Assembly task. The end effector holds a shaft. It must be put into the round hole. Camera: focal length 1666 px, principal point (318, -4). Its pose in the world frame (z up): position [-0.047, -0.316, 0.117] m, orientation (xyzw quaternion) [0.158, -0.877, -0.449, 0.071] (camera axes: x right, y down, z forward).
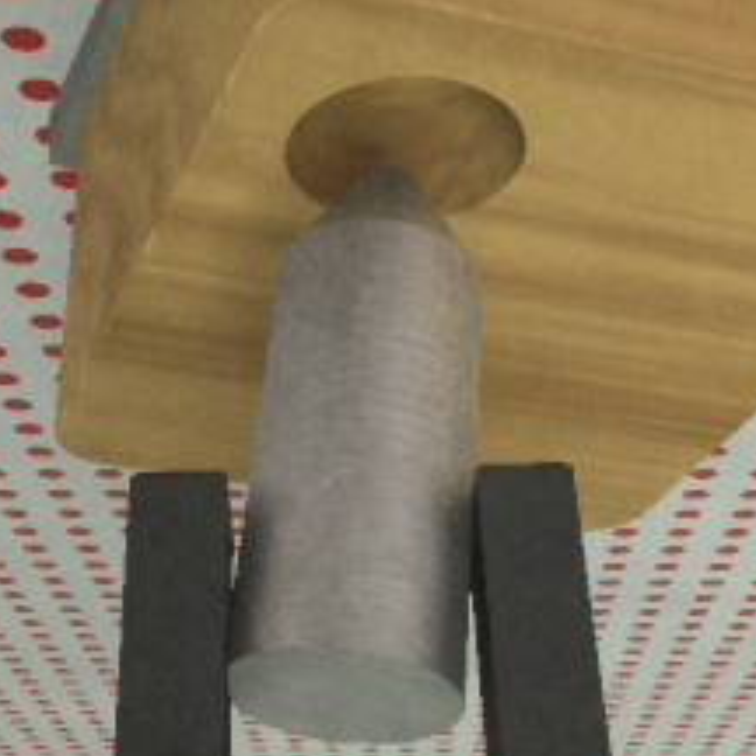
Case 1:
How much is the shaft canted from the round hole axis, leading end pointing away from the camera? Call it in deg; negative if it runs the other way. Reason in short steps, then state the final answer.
If it were straight, the shaft would be seen about 54° from end-on
It's seen about 53° from end-on
Its tail end leans 54 - 53 = 1° nearer to the camera, so its leading end points further from the camera
Final answer: 1
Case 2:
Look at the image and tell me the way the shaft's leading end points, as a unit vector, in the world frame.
[-0.13, 0.10, -0.99]
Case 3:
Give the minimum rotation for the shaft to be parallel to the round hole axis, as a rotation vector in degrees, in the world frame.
[1, -7, -1]
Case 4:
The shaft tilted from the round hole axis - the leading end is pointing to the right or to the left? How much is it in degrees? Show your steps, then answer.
Leading end at (389, 181)
30 mm back along its center line: (358, 514)
If it were straight, that would be at (410, 521)
The difference has a component of 51.0 px to the left
At about 13.9 px/mm, that's 51.0 / 13.9 = 3.7 mm
Its tail end leans asin(3.7 / 30) = 7° that way, so its leading end points to the right
Final answer: right, 7°
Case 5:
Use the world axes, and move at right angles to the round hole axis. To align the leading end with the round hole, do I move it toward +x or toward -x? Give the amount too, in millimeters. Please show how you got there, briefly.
Move to the right ≈ 1.5 mm, along [-0.91, -0.41, -0.05]
Move further from the camera ≈ 1.1 mm, along [-0.41, 0.91, 0.11]
x: 1.5 × -0.91 + 1.1 × -0.41 = -1.8 mm
Final answer: -x, 1.8 mm
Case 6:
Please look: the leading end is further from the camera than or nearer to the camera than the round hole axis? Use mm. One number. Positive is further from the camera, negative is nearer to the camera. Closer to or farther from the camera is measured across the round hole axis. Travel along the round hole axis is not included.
-1.1
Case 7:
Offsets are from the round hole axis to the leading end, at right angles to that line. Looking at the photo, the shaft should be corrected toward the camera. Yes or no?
No
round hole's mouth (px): (405, 153)
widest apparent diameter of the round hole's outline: 242 px
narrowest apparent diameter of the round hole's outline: 145 px
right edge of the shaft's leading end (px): (415, 182)
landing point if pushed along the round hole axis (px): (387, 147)
